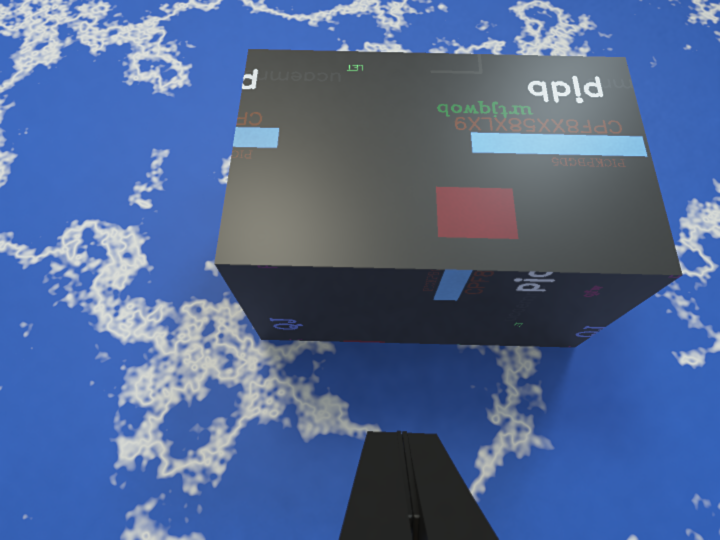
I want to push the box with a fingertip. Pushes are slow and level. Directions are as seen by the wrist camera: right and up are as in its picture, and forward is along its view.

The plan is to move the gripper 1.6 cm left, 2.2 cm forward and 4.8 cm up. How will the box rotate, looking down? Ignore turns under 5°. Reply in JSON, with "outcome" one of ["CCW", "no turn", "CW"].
{"outcome": "CW"}

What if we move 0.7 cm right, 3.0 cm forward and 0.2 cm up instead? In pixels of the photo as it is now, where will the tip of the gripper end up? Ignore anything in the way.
[415, 403]

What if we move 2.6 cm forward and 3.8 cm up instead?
[393, 282]

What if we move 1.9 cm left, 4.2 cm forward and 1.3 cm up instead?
[332, 358]

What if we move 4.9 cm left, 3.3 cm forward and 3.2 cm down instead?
[230, 513]

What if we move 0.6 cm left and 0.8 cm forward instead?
[373, 435]

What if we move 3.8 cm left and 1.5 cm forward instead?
[254, 426]

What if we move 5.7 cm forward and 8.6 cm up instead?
[387, 145]

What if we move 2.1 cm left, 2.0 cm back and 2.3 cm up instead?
[300, 368]
